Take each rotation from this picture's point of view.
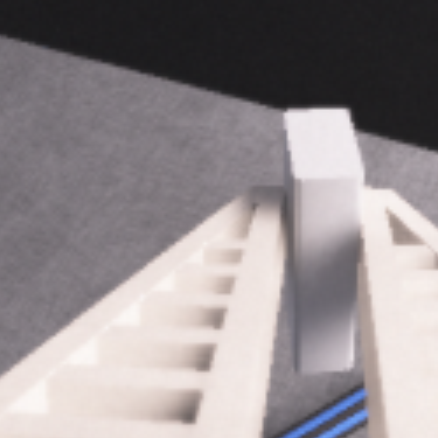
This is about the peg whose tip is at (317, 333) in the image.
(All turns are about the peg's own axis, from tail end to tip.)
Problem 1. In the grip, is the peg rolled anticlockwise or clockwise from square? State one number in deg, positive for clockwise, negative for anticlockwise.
-8
